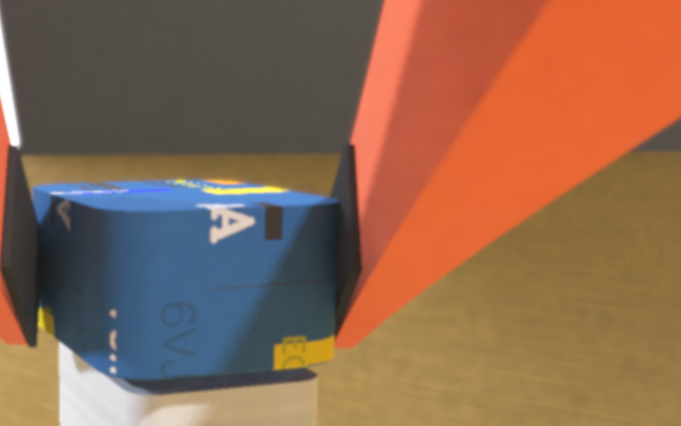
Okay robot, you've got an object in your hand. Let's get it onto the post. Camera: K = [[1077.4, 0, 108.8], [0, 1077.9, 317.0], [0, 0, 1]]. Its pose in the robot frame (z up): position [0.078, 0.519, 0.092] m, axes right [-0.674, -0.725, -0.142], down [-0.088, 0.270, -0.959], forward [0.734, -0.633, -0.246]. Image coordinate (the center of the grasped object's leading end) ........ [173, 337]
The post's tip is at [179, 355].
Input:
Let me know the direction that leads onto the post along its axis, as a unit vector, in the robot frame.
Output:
[0.06, 0.13, -0.99]
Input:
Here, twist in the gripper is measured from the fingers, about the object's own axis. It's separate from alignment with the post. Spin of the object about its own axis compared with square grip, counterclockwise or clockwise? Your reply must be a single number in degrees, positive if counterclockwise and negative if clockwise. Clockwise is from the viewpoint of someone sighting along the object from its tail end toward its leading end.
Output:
22
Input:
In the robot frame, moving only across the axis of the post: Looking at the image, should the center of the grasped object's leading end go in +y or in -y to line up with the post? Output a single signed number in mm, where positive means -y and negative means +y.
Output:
0
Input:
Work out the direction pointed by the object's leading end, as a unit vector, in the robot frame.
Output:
[0.06, 0.13, -0.99]
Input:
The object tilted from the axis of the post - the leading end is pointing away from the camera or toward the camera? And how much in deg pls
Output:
0°
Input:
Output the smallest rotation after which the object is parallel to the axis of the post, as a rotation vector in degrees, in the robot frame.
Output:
[0, 0, 0]
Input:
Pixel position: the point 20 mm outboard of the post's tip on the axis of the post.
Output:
[180, 209]
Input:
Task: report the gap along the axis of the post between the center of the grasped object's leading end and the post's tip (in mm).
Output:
2 mm
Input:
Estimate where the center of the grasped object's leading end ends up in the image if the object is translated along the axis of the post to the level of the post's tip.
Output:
[173, 354]
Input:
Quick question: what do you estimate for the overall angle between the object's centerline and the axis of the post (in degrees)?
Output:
0°
